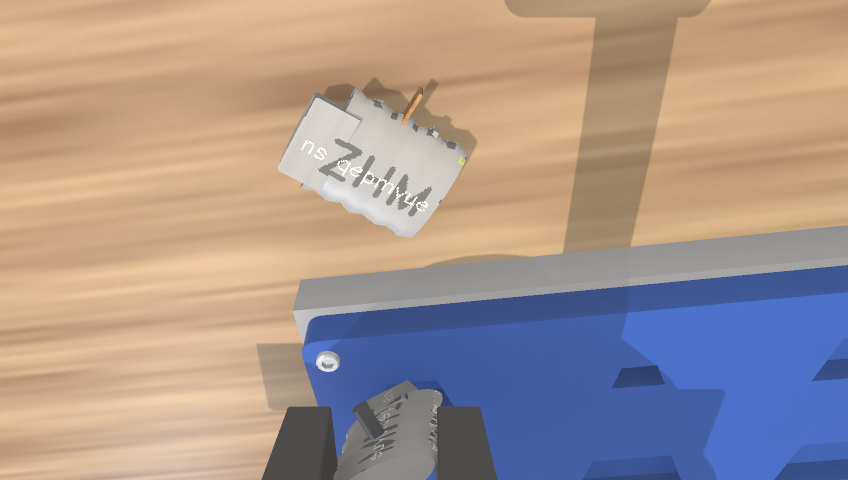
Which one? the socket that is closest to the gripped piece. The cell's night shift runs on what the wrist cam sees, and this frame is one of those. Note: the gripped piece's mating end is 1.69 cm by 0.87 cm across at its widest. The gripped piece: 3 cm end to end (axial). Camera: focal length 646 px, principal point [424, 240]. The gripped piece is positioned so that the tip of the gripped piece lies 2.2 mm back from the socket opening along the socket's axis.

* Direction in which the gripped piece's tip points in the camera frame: [0.05, -0.23, 0.97]
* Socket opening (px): [414, 396]
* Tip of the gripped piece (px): [396, 404]
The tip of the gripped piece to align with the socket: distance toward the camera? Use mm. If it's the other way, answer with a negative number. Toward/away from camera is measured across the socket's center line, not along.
0.6
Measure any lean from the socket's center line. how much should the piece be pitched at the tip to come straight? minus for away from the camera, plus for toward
+21°
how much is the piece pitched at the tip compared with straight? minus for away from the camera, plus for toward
-21°
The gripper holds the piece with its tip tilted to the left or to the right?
The tip is tilted to the right.
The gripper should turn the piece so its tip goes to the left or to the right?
So the tip goes to the left.
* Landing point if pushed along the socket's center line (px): [396, 397]
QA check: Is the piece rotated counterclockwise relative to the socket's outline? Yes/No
Yes
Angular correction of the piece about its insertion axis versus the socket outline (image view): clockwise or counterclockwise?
clockwise
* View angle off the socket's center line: 48°
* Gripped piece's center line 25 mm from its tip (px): [384, 468]
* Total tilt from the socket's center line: 21°
